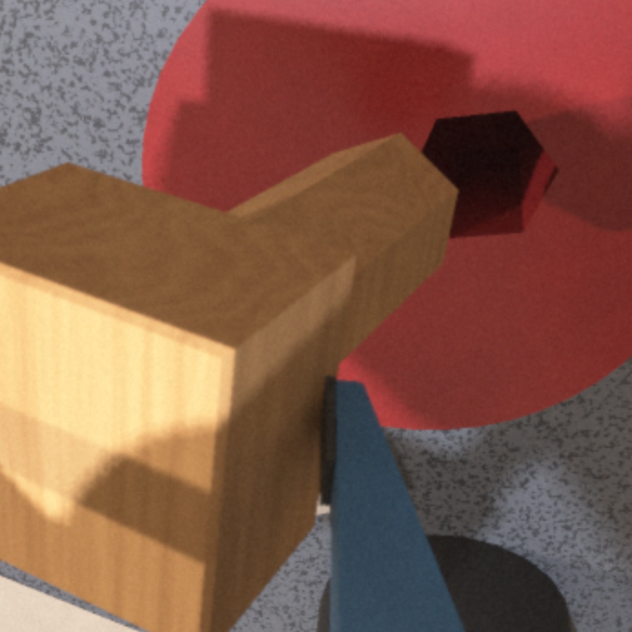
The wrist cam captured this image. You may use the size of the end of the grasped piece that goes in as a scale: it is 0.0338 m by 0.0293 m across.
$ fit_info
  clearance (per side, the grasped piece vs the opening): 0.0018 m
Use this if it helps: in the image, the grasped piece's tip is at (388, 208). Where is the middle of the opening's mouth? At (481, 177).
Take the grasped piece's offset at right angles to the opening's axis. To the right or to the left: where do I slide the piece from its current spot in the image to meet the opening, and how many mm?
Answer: To the right, 20.9 mm
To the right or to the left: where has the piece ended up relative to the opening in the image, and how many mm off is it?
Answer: To the left, 20.9 mm
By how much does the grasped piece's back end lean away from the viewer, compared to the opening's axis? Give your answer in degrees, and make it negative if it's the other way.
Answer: -8
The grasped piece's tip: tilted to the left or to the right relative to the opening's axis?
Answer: Right
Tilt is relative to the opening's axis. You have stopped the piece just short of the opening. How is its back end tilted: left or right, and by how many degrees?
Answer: Left, 18°
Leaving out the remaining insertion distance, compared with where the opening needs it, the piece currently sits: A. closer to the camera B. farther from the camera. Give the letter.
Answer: A
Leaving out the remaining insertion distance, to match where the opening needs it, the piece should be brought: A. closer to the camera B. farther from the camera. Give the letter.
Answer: B
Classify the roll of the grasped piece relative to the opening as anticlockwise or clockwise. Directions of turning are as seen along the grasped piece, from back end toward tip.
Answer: Anticlockwise
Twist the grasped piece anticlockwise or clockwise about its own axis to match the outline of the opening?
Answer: Clockwise
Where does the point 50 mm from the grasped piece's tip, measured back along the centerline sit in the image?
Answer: (278, 288)
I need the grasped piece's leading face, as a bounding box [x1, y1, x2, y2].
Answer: [324, 135, 456, 276]
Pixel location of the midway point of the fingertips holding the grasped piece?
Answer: (128, 385)
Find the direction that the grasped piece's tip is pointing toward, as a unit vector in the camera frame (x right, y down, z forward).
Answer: [0.42, -0.41, 0.81]
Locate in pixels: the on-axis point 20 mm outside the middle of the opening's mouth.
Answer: (480, 215)
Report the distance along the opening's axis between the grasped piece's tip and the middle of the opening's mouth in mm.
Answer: 34.2 mm
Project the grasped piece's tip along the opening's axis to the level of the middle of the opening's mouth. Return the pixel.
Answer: (399, 144)
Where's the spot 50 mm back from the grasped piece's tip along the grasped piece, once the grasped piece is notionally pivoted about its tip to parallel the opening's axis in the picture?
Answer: (364, 339)
